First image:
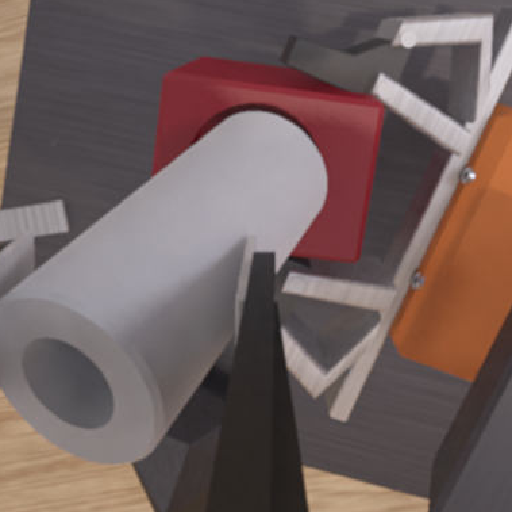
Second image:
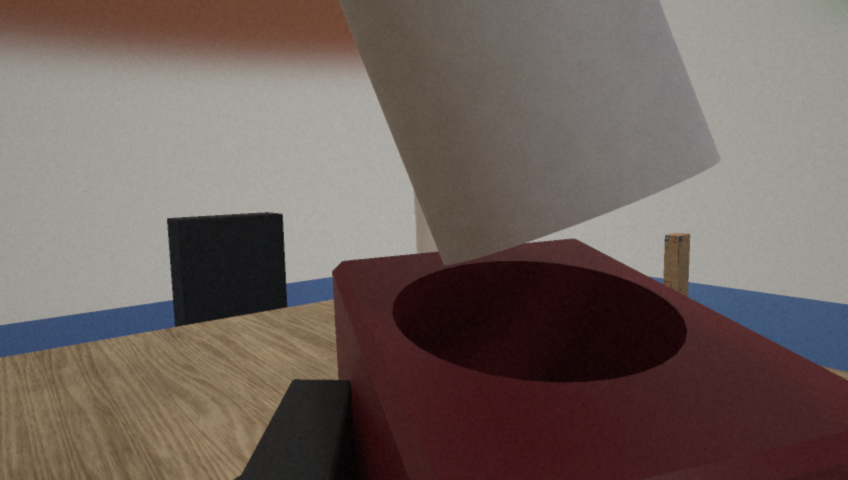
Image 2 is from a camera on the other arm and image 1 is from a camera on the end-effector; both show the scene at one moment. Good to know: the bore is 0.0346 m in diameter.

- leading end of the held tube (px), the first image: [264, 173]
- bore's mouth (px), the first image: [253, 170]
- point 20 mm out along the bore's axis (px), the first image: [249, 191]
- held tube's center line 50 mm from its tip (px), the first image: [144, 302]
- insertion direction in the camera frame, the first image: [-0.03, -0.14, 0.99]
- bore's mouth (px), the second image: [532, 306]
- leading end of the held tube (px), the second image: [571, 212]
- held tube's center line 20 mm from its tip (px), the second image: [506, 47]
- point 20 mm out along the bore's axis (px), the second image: [541, 142]
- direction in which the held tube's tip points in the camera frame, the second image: [0.37, 0.93, 0.02]
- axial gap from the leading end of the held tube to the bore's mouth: 12 mm
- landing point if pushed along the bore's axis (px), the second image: [564, 313]
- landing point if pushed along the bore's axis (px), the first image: [266, 161]
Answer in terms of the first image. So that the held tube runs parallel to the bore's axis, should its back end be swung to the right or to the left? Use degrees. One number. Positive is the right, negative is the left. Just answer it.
22
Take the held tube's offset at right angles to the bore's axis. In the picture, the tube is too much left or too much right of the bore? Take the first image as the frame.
Too much right
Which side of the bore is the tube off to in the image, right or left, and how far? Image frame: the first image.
Right, 3 mm
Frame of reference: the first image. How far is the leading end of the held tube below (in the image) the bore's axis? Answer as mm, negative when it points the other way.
-2
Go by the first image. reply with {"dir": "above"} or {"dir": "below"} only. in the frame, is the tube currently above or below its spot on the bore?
{"dir": "above"}
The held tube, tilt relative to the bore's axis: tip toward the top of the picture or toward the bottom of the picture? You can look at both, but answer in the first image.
up
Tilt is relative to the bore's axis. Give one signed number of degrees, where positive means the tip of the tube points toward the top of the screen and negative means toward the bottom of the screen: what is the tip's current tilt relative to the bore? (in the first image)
13
